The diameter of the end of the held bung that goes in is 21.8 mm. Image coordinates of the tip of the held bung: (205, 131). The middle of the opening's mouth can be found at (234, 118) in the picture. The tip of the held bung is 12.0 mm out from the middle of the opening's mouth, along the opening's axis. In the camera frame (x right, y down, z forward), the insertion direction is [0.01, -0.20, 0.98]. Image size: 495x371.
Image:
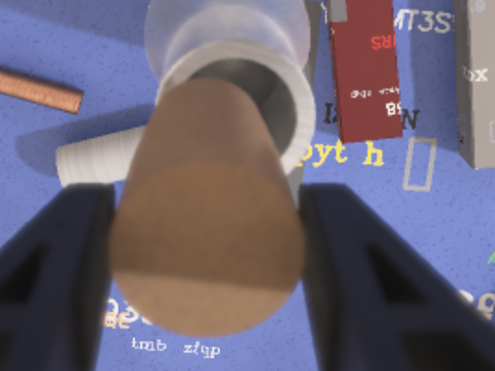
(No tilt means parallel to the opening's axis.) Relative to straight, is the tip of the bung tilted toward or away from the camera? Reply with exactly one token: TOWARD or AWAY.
TOWARD
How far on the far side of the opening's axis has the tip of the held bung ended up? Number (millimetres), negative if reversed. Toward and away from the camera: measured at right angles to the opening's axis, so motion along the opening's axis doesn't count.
-1.8
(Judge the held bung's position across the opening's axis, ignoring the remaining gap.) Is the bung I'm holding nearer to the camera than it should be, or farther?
It's nearer than it should be.
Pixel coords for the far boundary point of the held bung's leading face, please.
(207, 182)
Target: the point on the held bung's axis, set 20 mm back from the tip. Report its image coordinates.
(206, 185)
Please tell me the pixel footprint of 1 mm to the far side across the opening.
5.3
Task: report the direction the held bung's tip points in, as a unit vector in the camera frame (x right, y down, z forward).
[0.00, -0.27, 0.96]
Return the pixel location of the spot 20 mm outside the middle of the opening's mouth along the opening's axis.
(238, 157)
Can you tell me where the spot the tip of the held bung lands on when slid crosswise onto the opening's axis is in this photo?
(236, 140)
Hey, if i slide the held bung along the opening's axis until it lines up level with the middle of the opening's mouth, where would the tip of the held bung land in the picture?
(206, 109)
